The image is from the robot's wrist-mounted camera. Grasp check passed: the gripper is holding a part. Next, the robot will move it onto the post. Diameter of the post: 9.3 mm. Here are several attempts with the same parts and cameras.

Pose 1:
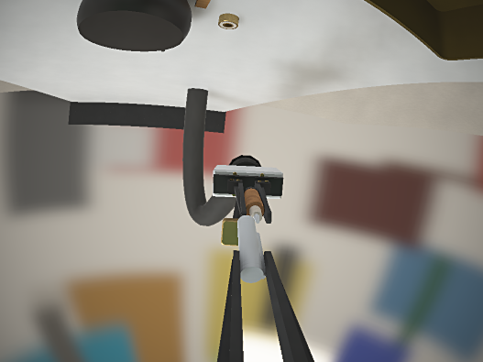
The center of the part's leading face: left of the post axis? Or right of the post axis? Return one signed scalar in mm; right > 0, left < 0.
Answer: -8.1

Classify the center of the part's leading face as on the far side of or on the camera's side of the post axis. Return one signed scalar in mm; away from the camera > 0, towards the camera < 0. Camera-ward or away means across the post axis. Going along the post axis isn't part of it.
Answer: -1.5

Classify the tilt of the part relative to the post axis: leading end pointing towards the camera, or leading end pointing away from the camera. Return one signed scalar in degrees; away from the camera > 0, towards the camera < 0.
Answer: -12.2
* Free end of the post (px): [257, 221]
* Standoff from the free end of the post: 1.3 mm

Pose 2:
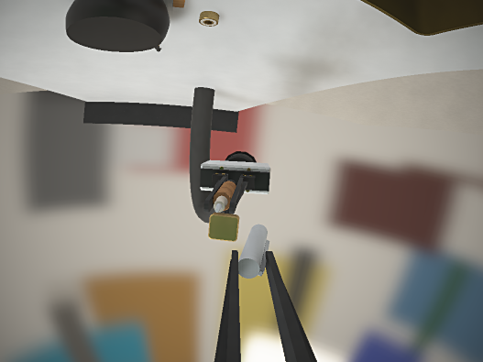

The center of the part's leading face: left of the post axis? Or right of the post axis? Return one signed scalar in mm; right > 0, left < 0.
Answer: 31.9

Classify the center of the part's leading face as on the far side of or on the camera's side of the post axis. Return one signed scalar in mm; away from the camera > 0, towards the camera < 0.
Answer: 8.4

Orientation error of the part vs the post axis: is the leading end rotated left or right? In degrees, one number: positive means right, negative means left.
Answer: 6.6
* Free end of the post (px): [216, 210]
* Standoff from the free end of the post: 0.8 mm

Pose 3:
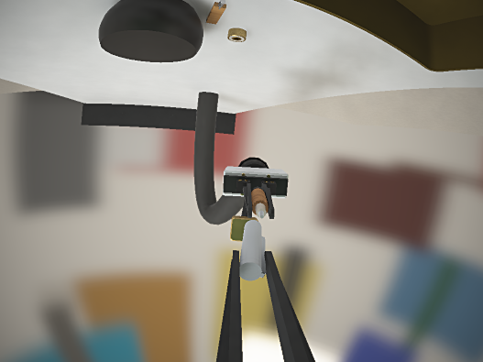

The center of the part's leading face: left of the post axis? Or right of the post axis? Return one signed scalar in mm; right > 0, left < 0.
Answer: -7.7

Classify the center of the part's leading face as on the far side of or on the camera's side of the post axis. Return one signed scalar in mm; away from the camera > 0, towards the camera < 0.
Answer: -1.8

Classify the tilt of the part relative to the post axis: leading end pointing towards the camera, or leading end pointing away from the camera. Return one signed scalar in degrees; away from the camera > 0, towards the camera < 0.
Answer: -4.7

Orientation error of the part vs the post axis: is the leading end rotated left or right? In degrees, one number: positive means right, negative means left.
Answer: 3.8
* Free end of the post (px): [262, 216]
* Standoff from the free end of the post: 25.3 mm

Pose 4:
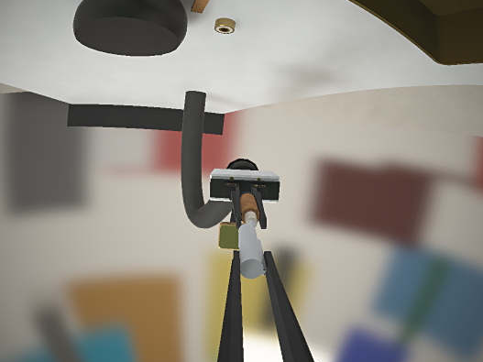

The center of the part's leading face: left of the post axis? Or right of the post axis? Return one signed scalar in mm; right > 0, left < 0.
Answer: -4.3

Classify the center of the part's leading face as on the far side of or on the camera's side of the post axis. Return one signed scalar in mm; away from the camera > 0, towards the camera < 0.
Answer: 1.8

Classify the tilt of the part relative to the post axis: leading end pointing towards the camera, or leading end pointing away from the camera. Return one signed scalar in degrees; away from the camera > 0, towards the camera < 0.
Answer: -0.3

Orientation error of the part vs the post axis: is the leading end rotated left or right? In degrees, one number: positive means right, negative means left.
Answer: 0.3
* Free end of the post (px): [252, 227]
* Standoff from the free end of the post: 0.4 mm

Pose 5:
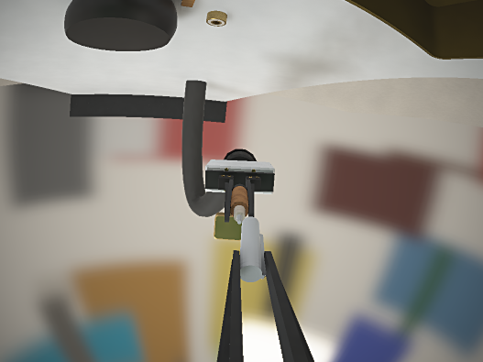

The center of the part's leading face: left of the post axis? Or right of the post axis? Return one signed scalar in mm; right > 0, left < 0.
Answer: 7.7

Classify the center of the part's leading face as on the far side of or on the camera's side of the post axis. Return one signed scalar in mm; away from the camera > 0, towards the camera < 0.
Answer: -0.8

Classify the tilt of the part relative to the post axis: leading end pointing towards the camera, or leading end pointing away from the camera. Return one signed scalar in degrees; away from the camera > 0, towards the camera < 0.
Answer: -6.8

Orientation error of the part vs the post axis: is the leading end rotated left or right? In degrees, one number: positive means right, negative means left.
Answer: 2.6
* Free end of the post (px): [239, 222]
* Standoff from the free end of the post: 5.8 mm

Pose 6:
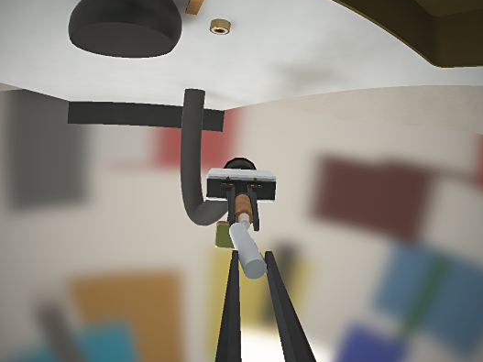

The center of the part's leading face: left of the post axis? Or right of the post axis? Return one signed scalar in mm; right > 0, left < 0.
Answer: -5.4

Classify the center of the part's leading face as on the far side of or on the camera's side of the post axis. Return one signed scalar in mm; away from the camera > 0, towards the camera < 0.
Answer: -1.6

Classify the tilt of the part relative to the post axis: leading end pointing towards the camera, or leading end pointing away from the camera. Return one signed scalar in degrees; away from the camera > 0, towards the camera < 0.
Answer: -1.3

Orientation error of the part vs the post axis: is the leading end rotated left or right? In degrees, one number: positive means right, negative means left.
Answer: -9.8
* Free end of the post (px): [245, 230]
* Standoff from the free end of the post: 3.5 mm

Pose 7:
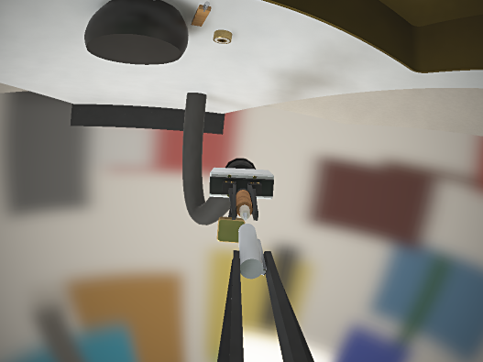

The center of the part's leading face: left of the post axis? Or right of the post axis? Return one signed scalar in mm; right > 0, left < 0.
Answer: 0.0

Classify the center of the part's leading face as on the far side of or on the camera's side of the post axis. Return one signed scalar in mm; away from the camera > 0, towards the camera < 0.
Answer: 0.0

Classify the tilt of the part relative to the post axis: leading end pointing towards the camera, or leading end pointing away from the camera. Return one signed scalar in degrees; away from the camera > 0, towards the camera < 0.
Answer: 0.0

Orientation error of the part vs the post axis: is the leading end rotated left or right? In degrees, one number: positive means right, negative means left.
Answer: 0.0
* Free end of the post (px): [245, 218]
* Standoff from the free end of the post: 26.6 mm

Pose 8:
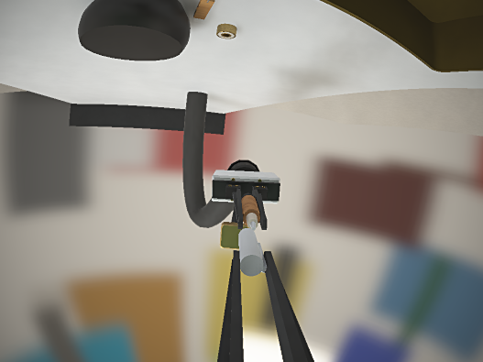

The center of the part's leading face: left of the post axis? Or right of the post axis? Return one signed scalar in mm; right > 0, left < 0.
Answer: -5.5

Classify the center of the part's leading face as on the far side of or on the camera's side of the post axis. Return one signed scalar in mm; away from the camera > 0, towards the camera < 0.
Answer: 1.3

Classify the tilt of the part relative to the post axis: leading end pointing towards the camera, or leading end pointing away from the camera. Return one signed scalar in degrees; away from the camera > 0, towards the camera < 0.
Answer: 6.1

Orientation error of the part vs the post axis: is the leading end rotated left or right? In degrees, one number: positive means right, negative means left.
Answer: -1.0
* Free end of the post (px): [253, 228]
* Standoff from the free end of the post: 8.2 mm
